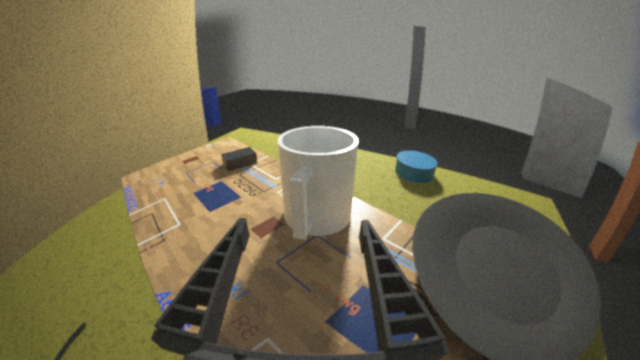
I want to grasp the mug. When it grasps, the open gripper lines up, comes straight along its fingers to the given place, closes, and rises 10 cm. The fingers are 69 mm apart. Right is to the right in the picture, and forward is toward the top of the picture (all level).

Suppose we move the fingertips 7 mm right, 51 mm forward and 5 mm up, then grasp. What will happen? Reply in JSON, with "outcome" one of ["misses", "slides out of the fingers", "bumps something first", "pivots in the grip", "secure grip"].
{"outcome": "misses"}

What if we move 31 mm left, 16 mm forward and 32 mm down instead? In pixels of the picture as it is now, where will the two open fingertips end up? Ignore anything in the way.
(222, 242) and (310, 246)

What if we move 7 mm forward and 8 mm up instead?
(249, 209) and (359, 210)
